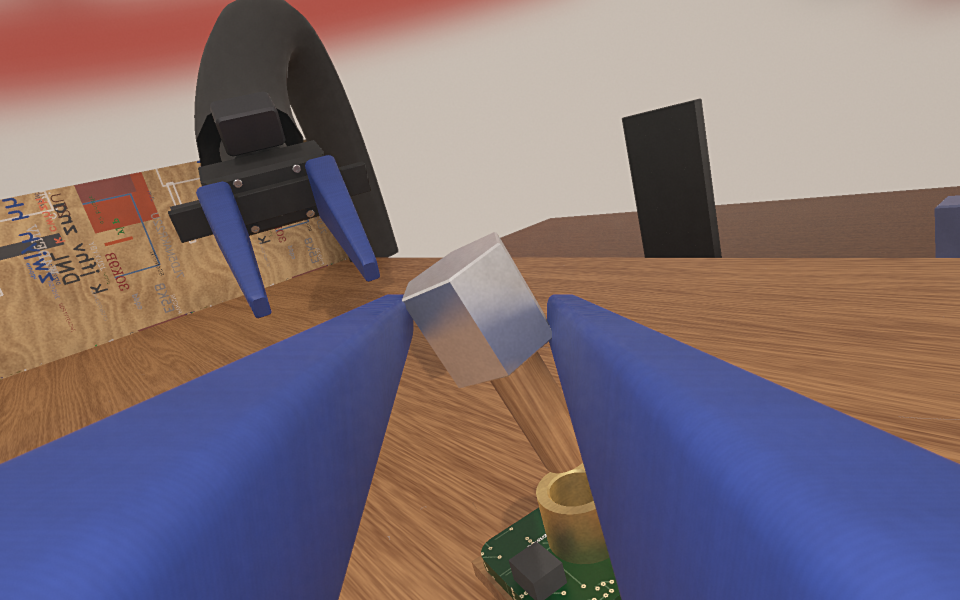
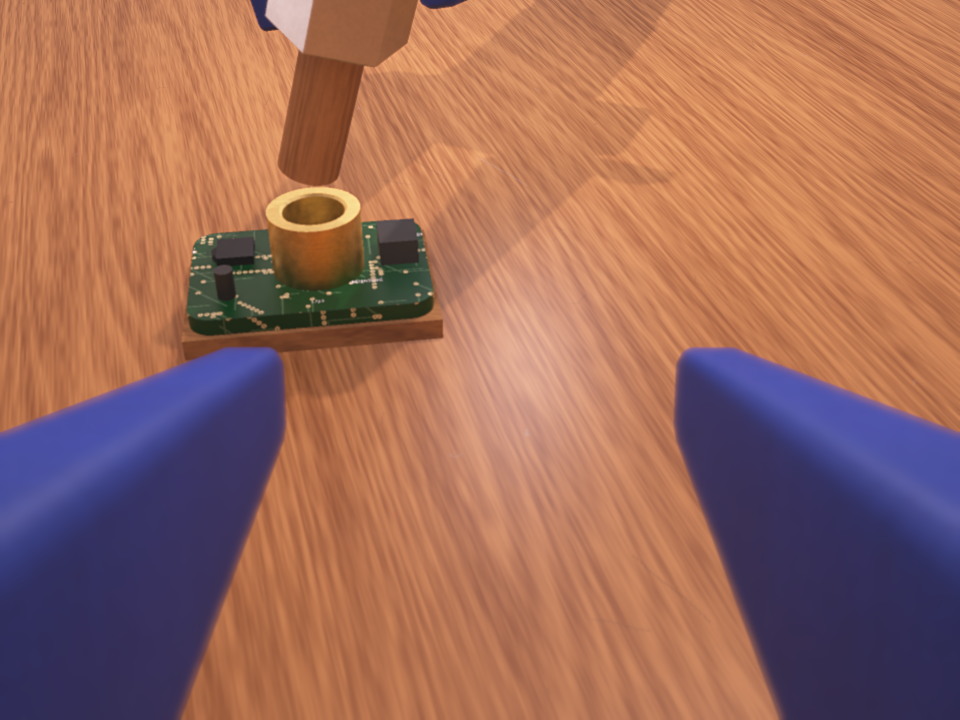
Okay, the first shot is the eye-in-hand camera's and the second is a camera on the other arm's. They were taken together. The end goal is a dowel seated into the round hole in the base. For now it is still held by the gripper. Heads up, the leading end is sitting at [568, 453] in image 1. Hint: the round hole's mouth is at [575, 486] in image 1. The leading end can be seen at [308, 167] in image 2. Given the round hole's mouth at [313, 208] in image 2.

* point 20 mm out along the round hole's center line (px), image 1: [560, 420]
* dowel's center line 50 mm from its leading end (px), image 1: [468, 293]
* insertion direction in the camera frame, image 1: [0.24, 0.93, 0.26]
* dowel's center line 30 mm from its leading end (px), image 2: [334, 44]
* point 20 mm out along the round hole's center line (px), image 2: [304, 125]
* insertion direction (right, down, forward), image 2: [0.01, 0.82, 0.58]
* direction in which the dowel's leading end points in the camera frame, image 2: [-0.27, 0.73, 0.62]
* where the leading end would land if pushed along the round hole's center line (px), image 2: [312, 208]
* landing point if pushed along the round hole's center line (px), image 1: [575, 486]

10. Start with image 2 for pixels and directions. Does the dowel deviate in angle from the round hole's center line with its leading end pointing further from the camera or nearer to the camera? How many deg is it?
further, 8 degrees

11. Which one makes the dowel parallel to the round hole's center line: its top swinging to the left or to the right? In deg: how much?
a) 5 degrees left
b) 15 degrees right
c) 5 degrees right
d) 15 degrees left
d

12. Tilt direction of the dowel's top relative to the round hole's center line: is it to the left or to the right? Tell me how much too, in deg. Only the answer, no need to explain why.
right, 15 degrees
